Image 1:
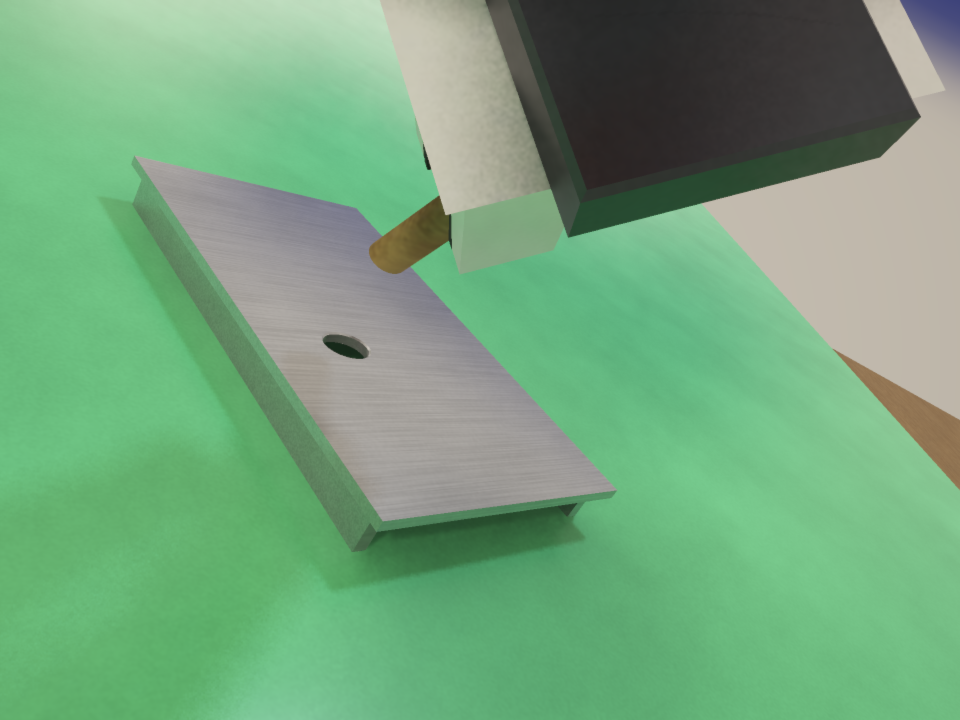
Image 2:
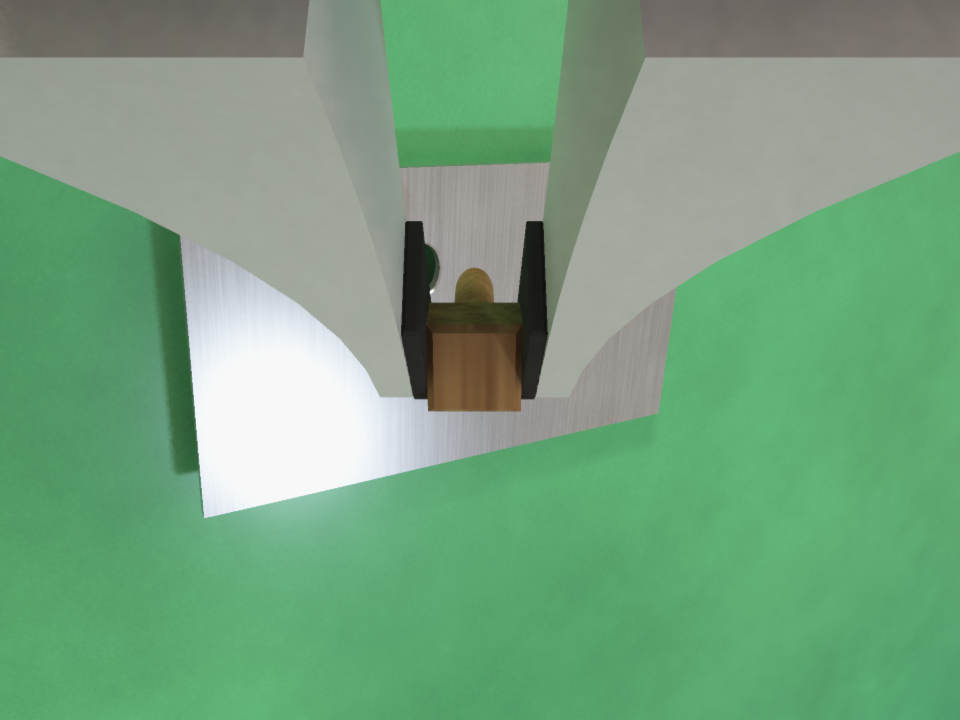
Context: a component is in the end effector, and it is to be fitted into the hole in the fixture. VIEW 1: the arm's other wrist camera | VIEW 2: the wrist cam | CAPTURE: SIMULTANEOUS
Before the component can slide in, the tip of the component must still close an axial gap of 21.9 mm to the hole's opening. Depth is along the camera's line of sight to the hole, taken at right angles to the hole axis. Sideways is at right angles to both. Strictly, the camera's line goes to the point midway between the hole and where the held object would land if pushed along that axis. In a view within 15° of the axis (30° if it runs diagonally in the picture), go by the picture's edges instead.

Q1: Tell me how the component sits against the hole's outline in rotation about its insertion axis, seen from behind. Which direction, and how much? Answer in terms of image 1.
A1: Counterclockwise, 3 degrees

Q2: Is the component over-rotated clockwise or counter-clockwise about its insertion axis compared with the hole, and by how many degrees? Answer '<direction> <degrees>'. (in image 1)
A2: counter-clockwise 3

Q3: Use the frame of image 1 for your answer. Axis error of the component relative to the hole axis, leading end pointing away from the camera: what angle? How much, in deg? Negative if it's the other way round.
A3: 21

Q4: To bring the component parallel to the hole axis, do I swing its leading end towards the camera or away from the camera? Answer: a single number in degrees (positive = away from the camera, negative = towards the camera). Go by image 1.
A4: -21

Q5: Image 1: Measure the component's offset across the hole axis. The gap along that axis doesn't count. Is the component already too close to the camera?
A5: Yes

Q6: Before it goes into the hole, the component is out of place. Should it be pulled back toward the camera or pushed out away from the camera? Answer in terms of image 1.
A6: Pushed out

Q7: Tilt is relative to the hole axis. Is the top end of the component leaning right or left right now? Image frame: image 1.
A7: Right

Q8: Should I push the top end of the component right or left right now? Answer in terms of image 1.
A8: Left
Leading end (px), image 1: [387, 257]
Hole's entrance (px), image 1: [347, 345]
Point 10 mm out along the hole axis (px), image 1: [367, 306]
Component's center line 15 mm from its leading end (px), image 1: [439, 221]
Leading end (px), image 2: [474, 293]
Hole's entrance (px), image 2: [422, 270]
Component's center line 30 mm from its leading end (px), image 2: [474, 355]
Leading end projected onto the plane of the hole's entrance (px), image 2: [422, 263]
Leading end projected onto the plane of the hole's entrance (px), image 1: [341, 345]
